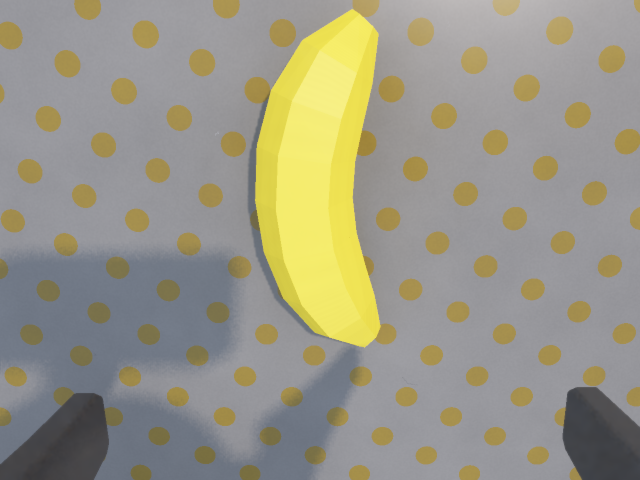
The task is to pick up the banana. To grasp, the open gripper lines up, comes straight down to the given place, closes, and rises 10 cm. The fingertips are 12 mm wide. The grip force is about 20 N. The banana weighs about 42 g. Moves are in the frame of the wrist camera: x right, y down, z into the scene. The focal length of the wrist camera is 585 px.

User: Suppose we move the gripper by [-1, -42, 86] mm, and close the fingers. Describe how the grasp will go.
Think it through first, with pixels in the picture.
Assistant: Open fingertips: [203, 197] and [442, 193]
Their height above the table: 9 mm
Way in: clear.
The fingers overlap it by 16 mm from their tips.
Width at the pads: 29 mm
Once gripped, the pads press on it head-on.
Weight: about 42 g
Center of mass: [318, 197], 4 mm horizontally from the middle of where it's gripped
The pads can hold that.
Answer: It's held firmly, and lifts cleanly.
